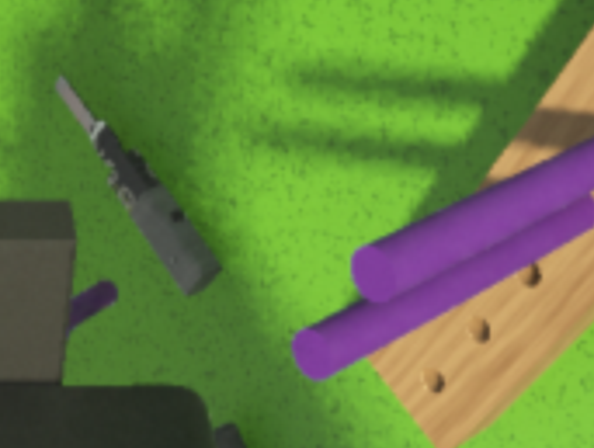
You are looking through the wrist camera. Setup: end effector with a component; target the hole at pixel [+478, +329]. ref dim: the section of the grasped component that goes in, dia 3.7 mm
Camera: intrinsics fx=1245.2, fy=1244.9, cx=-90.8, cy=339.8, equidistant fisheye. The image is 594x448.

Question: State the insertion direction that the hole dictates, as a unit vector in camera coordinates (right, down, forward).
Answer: [0.85, -0.34, 0.41]

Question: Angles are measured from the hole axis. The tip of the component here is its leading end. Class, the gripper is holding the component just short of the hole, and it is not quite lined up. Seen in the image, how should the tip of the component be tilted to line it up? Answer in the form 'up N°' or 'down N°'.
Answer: down 7°

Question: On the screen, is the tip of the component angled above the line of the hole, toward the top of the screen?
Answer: Yes

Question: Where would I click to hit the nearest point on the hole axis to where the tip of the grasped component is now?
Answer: [277, 445]

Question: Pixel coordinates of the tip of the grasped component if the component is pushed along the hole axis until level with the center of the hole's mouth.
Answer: [316, 204]

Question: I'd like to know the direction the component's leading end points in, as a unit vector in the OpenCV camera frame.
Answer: [0.69, -0.39, 0.61]

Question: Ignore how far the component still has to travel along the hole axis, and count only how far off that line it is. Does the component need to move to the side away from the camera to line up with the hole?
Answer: No

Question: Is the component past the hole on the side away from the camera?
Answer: Yes

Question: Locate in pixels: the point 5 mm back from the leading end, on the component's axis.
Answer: [87, 303]

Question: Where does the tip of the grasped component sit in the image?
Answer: [108, 290]

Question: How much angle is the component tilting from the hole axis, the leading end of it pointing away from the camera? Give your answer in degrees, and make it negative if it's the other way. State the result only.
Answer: +13

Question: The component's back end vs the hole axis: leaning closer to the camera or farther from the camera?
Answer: Closer
